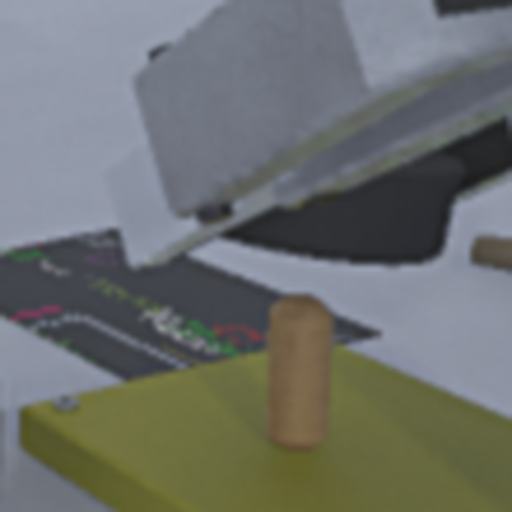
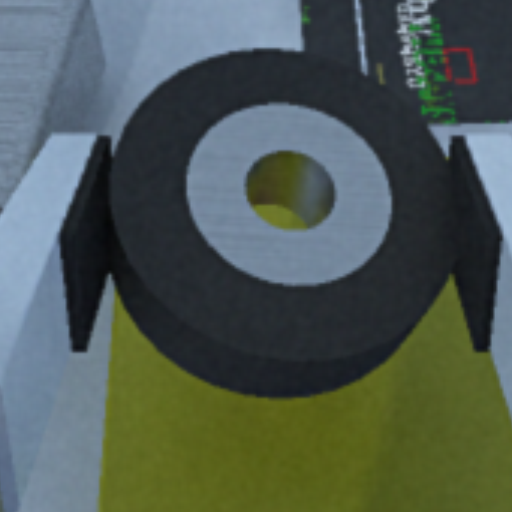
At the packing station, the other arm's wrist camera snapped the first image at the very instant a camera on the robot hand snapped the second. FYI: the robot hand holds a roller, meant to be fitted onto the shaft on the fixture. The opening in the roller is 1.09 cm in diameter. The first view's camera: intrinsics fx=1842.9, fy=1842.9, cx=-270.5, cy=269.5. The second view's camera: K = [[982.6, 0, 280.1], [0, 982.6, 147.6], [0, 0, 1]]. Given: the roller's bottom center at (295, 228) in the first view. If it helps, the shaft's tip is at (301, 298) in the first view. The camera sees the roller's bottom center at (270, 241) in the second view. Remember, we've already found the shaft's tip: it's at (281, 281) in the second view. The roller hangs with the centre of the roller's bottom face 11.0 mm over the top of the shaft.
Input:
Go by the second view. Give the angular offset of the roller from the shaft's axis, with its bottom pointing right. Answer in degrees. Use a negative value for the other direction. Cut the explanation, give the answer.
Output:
-10.4
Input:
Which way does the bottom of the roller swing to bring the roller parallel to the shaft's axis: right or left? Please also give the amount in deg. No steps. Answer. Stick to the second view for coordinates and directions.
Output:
10.4 degrees right
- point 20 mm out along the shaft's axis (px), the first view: (306, 169)
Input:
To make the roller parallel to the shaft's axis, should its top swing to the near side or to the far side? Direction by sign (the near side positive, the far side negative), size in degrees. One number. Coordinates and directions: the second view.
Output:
-1.3
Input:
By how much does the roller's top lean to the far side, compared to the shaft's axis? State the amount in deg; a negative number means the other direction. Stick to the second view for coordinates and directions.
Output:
-1.3
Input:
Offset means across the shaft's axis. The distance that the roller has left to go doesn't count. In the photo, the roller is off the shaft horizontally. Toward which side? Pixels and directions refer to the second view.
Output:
The left side
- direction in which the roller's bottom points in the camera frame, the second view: [-0.18, 0.53, 0.83]
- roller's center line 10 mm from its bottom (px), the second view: (285, 203)
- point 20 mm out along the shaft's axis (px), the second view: (281, 207)
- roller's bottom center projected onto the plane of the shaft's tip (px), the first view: (292, 299)
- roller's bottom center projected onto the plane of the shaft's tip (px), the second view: (271, 280)
